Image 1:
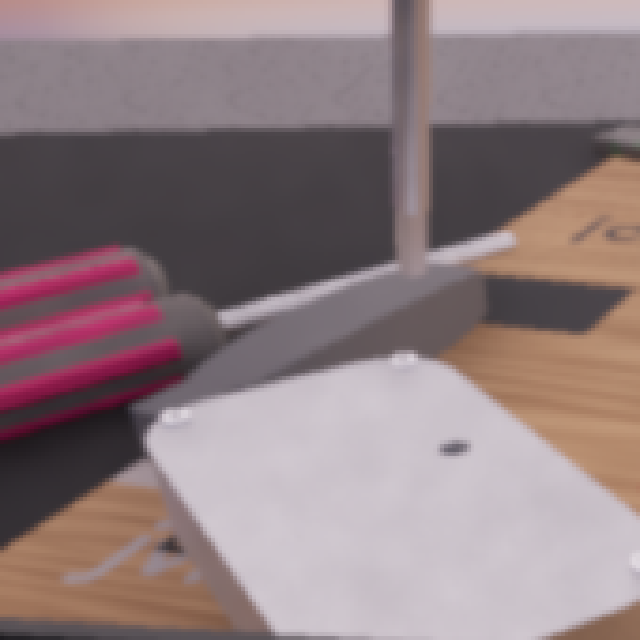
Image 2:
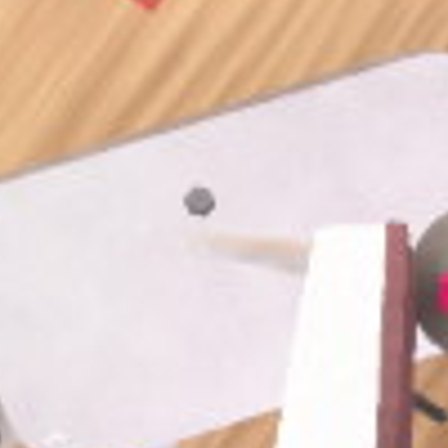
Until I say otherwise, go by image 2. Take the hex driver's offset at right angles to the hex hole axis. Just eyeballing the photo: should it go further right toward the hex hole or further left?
It should go further right.

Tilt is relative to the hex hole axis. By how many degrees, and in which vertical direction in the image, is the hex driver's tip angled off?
6.0° down

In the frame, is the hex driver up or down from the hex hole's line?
It's down from the line in the frame.

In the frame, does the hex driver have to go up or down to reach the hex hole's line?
It has to go up in the frame.

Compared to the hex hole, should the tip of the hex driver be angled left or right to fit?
Right.

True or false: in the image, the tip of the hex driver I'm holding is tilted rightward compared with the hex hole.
False
